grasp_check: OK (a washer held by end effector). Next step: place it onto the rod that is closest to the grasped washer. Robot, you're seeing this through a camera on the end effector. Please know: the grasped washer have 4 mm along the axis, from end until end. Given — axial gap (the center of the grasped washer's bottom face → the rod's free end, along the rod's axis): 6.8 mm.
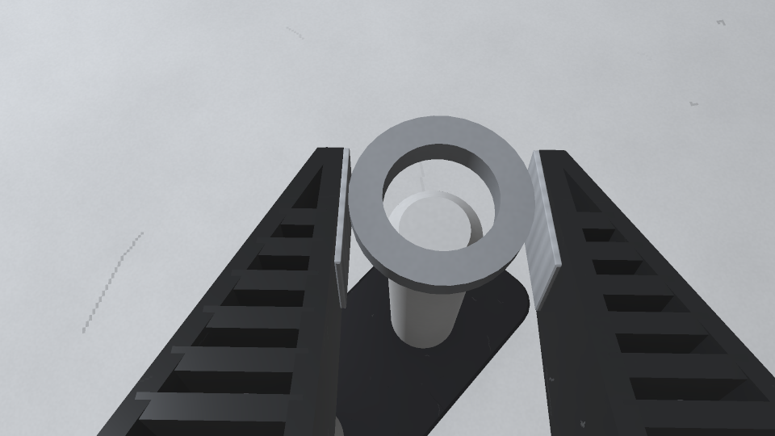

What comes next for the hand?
It's lined up and straight, so guide it straight on.
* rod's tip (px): (434, 229)
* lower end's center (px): (438, 208)
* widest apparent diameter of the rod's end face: 72 px
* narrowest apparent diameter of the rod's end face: 66 px
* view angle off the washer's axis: 24°
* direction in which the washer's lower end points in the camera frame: [0.00, 0.39, 0.92]
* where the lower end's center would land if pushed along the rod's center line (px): (435, 228)
